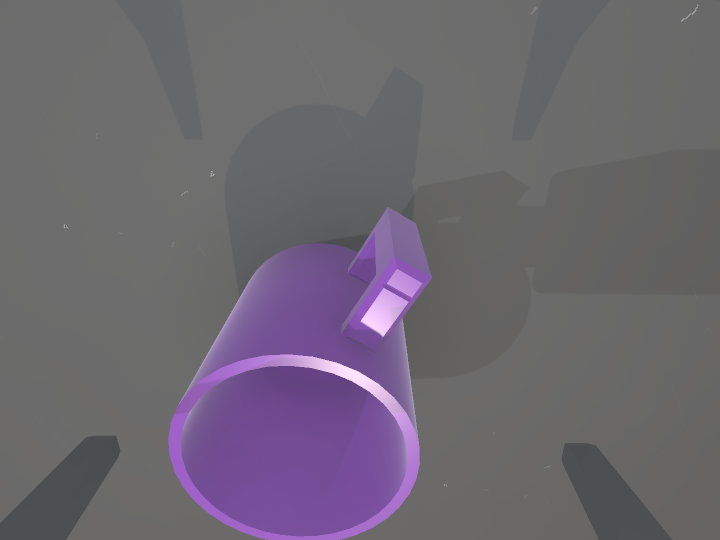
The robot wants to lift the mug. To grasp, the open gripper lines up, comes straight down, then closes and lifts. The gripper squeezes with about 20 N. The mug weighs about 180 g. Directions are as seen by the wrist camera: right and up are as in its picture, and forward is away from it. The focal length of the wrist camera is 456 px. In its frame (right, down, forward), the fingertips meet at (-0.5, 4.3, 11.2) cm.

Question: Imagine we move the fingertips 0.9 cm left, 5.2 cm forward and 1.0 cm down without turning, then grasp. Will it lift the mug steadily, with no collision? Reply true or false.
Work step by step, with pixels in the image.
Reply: Open fingertips: (169, 415) and (471, 419)
Their height above the table: 5.0 cm
Way in: clear.
The fingers overlap it by 3.1 cm from their tips.
Width at the pads: 6.8 cm
Once gripped, the pads press on it about 10° from head-on.
Weight: about 180 g
Center of mass: (320, 352), 1.8 cm horizontally from the middle of where it's gripped
The pads can hold that.
Answer: true
